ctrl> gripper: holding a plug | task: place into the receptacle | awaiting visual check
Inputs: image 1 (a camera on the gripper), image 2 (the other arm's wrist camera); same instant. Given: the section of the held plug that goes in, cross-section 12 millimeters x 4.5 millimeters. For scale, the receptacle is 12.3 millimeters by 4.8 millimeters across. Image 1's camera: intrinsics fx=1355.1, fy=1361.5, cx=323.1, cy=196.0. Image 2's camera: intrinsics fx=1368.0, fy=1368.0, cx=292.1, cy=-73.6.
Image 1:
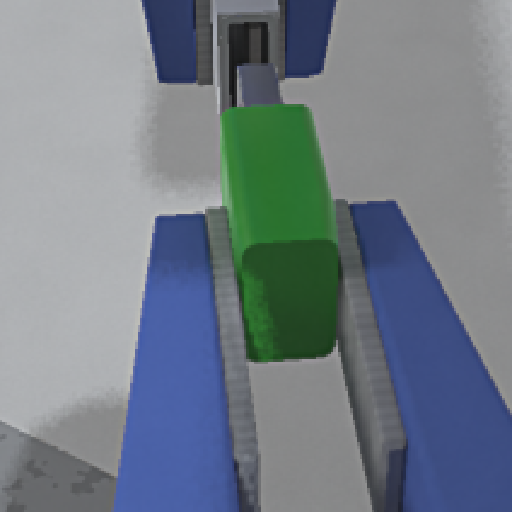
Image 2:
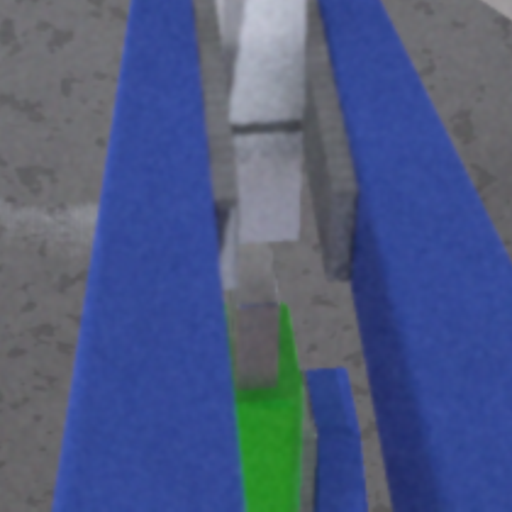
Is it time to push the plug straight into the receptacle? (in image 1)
Yes. It's lined up and straight, so slide it straight in.
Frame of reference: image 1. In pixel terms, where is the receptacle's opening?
(249, 67)
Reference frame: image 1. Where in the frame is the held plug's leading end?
(256, 108)
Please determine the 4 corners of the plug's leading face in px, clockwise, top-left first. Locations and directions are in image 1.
(235, 64), (275, 62), (275, 151), (237, 153)
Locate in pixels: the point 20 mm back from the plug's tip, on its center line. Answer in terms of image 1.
(273, 208)
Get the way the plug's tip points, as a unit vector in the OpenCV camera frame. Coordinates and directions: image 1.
[-0.13, -0.57, 0.81]
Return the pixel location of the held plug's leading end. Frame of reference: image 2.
(252, 265)
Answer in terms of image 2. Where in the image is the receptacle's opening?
(253, 193)
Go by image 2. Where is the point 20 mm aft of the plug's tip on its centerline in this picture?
(251, 402)
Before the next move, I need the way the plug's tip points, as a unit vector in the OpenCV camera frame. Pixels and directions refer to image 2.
[0.02, -0.89, -0.46]
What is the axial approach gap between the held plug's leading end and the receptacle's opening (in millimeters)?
9.6
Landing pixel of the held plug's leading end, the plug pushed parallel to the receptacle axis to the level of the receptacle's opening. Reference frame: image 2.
(253, 193)
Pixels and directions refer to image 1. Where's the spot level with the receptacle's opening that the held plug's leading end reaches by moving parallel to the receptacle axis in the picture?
(248, 67)
